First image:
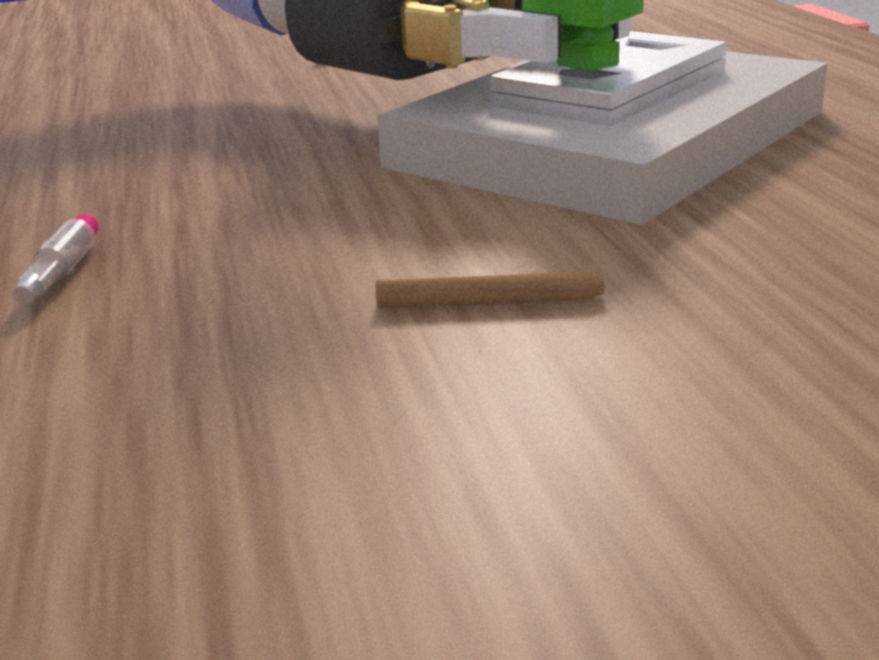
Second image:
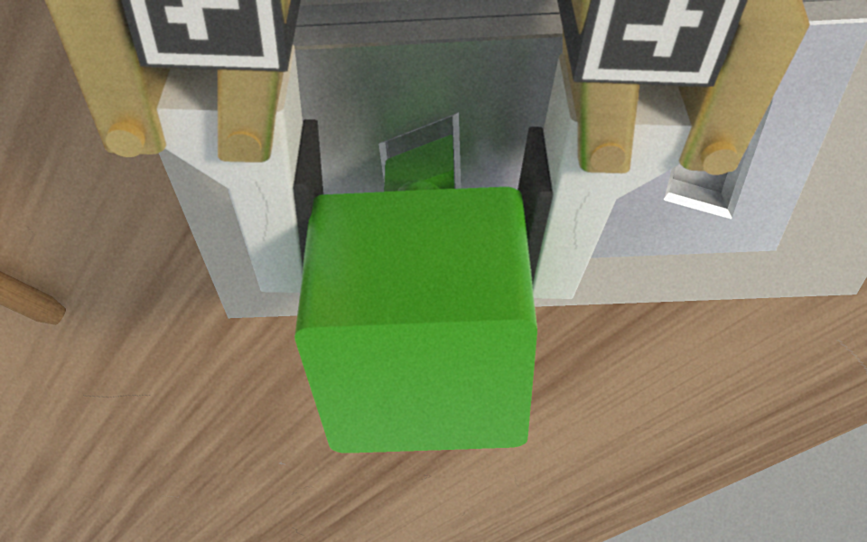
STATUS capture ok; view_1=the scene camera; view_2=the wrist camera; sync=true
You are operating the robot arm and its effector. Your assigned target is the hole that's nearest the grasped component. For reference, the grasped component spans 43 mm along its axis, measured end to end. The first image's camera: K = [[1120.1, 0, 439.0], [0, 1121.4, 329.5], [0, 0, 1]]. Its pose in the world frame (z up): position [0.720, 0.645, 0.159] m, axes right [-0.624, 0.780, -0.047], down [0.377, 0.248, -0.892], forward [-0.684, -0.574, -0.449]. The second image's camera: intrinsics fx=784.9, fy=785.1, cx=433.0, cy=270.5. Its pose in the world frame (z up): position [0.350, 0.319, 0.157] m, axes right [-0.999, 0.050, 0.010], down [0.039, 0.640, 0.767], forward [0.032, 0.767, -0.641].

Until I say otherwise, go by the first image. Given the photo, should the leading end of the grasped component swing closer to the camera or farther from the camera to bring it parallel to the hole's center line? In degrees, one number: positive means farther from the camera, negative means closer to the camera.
0
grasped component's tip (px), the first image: (582, 65)
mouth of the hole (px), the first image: (582, 72)
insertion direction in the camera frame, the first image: [0.05, 0.89, 0.45]
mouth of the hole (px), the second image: (422, 177)
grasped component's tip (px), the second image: (422, 187)
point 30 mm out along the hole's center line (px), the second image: (422, 308)
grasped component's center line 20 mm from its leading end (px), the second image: (422, 273)
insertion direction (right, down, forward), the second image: [-0.01, -0.77, 0.64]
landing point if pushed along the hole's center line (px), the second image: (422, 177)
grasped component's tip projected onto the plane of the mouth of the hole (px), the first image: (582, 72)
